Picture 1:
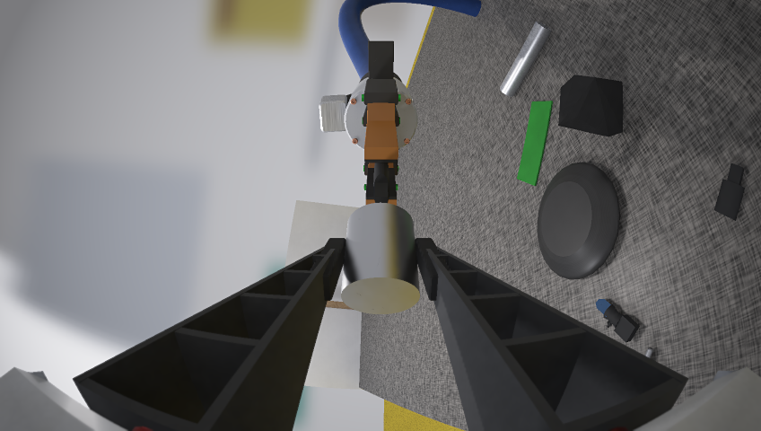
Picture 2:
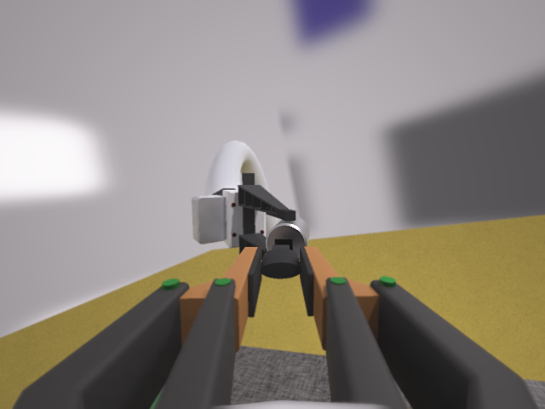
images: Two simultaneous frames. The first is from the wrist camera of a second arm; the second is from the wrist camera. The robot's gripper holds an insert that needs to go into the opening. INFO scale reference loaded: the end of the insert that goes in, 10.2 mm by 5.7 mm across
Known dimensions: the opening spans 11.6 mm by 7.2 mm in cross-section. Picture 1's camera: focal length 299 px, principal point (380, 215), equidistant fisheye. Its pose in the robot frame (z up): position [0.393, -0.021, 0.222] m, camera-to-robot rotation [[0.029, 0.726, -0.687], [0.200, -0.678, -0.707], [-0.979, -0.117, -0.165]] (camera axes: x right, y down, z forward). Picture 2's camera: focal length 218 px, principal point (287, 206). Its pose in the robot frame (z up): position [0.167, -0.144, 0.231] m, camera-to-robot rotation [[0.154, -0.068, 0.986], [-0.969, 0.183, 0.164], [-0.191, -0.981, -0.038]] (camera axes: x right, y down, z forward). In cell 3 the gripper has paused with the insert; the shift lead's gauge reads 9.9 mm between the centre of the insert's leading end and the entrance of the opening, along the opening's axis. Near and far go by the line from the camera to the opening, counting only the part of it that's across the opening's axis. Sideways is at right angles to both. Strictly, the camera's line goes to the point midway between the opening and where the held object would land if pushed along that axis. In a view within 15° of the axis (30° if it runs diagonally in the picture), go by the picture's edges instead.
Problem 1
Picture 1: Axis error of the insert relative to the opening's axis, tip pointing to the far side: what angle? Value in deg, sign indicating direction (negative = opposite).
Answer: -10
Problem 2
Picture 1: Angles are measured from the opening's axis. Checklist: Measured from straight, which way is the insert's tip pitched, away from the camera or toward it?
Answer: The tip is pitched 10° toward the camera.
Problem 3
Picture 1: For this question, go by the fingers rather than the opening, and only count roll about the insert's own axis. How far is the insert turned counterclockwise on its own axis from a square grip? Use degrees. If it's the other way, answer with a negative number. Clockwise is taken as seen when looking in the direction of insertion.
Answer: 0
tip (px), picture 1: (381, 205)
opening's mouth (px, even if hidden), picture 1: (381, 222)
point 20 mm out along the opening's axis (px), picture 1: (381, 190)
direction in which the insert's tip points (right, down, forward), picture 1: [0.00, 0.59, -0.81]
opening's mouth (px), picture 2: (283, 244)
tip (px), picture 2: (280, 249)
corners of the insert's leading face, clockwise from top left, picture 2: (273, 245), (288, 244), (288, 253), (273, 253)
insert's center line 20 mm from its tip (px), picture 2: (280, 260)
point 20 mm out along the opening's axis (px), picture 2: (277, 254)
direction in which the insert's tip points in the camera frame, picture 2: [-0.03, -0.10, 0.99]
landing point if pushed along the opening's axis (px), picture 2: (283, 244)
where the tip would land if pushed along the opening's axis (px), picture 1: (381, 221)
